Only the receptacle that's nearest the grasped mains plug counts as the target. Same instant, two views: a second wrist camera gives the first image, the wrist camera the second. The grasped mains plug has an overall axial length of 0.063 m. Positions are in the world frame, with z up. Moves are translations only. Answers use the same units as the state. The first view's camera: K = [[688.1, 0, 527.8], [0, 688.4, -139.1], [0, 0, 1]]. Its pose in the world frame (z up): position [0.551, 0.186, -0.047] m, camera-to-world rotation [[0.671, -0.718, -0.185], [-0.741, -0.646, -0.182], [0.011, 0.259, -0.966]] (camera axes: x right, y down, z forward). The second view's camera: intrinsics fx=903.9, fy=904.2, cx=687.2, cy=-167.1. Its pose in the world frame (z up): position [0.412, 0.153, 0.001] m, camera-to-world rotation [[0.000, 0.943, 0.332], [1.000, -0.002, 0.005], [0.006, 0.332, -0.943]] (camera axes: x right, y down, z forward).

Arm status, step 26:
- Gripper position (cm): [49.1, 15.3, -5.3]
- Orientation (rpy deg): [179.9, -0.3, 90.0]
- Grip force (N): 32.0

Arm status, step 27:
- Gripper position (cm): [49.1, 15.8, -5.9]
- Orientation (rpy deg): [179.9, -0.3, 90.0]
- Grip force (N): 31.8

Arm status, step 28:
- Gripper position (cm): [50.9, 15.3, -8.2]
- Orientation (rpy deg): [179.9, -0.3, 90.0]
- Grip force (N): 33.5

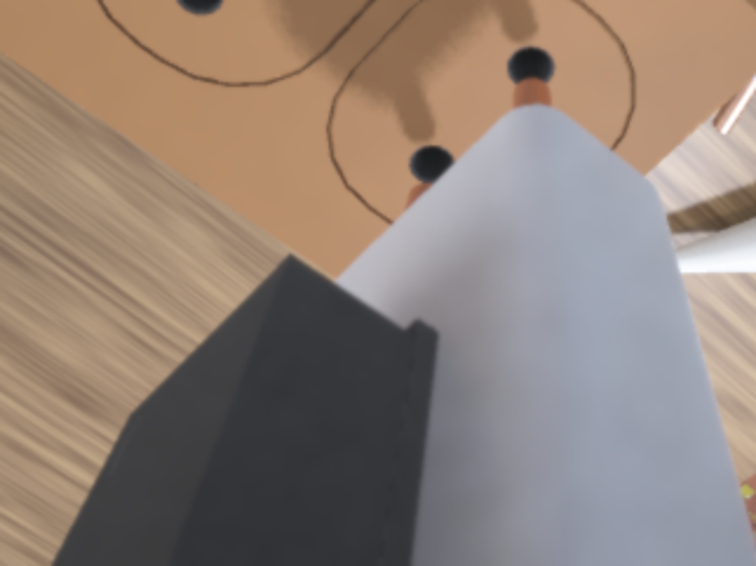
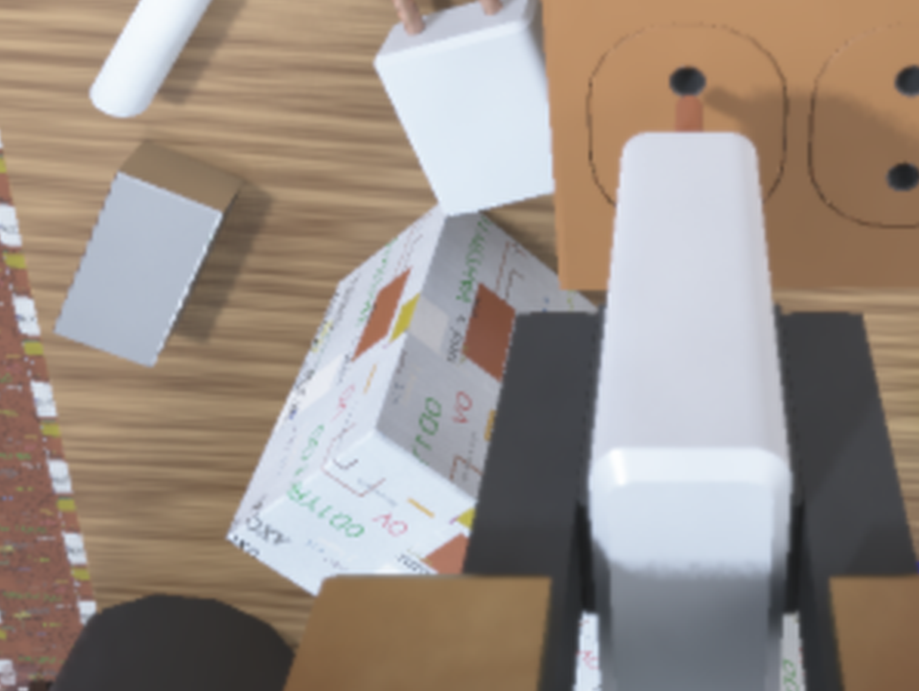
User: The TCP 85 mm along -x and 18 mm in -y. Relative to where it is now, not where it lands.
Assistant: [-8.5, -1.8, 0.0]

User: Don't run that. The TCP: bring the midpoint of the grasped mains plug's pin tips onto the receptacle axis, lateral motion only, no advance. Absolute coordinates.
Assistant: [50.9, 15.3, -8.2]

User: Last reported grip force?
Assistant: 33.5 N
